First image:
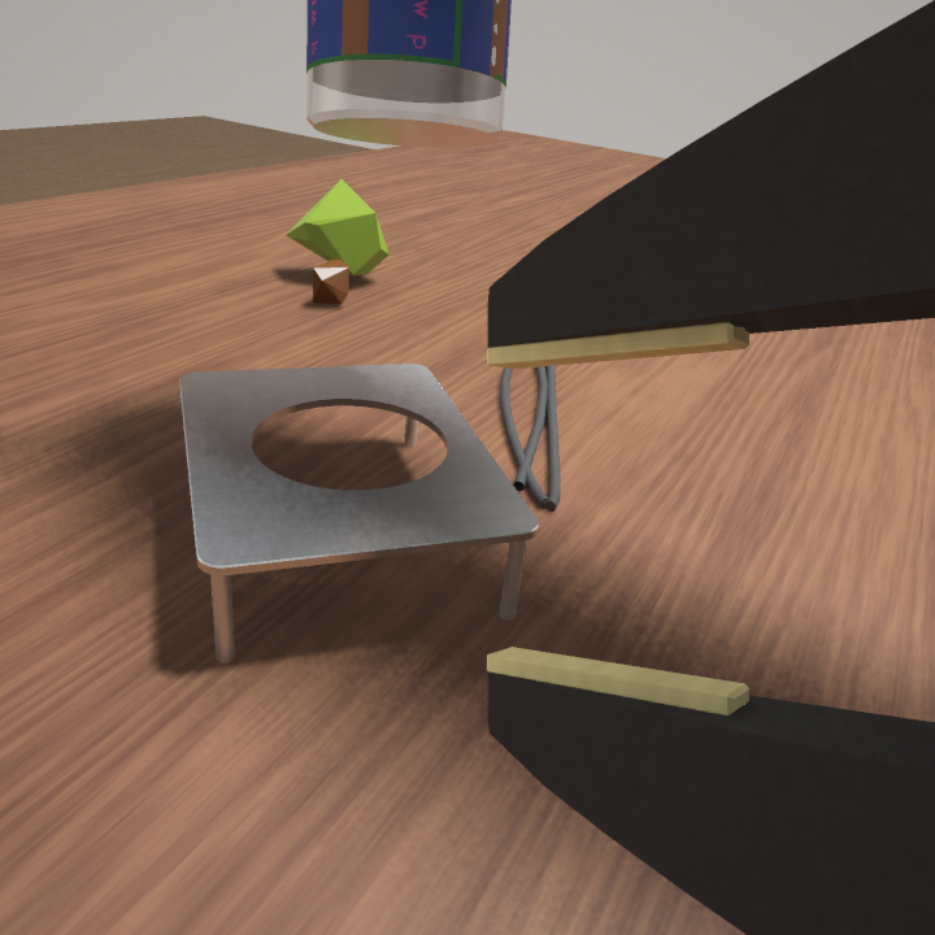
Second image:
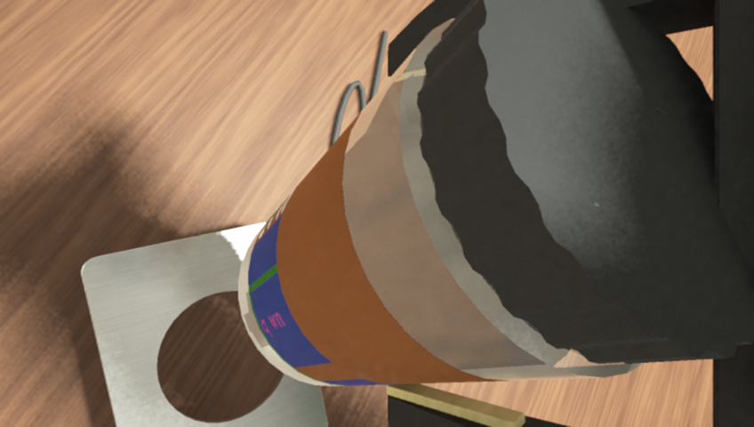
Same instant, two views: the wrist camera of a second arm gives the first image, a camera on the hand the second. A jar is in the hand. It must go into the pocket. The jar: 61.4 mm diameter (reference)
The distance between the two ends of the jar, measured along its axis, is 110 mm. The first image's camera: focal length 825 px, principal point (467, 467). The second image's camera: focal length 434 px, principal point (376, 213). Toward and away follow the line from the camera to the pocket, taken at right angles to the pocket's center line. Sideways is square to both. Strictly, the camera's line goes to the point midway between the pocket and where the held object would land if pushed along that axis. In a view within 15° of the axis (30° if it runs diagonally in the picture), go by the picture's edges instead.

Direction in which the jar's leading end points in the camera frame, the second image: [-0.48, 0.33, 0.81]
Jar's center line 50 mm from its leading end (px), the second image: (408, 250)
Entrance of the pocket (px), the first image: (351, 440)
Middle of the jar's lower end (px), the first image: (405, 134)
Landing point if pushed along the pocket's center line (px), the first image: (390, 392)
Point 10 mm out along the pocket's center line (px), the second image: (232, 360)
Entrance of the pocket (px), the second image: (228, 355)
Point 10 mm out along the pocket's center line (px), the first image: (352, 412)

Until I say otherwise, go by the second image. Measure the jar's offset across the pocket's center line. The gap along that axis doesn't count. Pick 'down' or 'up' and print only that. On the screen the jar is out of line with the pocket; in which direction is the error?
up

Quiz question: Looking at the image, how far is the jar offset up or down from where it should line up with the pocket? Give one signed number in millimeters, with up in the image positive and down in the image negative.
+40.1 mm
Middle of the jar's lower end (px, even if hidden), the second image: (329, 289)

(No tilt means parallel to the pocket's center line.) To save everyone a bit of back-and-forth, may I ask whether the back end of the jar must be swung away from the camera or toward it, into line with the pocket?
Away

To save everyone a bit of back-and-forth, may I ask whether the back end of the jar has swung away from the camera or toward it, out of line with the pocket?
Toward

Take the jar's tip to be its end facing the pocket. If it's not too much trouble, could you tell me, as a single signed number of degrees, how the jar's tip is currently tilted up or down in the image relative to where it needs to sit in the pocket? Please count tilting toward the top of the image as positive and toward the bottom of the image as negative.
-12.8°

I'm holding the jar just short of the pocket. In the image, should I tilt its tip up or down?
Up

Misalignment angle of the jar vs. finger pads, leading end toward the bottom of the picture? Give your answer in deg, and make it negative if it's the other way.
19.5
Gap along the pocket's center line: 89.2 mm
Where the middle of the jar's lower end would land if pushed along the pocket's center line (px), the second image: (257, 275)

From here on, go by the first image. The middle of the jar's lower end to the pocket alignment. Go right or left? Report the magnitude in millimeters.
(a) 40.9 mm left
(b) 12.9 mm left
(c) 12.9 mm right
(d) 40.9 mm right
b

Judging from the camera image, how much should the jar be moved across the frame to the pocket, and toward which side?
12.9 mm toward the left
